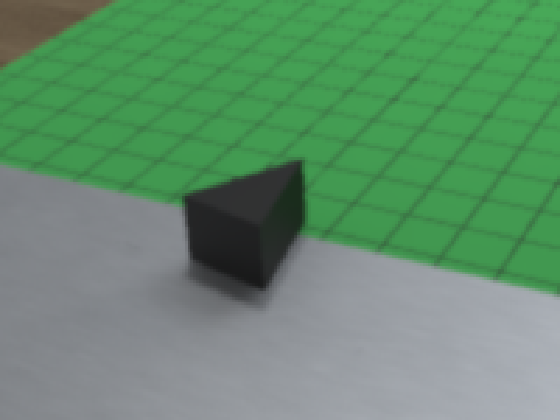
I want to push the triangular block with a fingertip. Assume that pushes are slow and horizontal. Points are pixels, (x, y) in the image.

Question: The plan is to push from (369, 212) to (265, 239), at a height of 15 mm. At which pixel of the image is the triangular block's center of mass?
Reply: (251, 224)

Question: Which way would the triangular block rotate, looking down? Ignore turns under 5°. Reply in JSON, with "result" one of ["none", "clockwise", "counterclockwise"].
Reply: {"result": "clockwise"}
